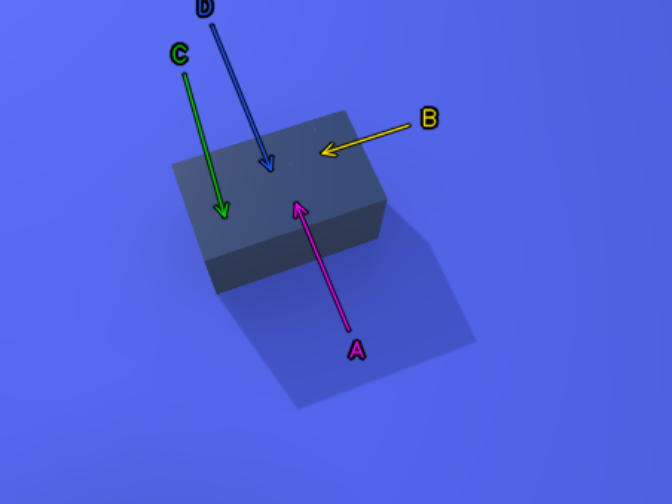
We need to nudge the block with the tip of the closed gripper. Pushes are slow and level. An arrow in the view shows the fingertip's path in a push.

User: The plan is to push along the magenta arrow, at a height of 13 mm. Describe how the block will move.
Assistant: It slides, and turns counterclockwise by about 25° (seen from above).
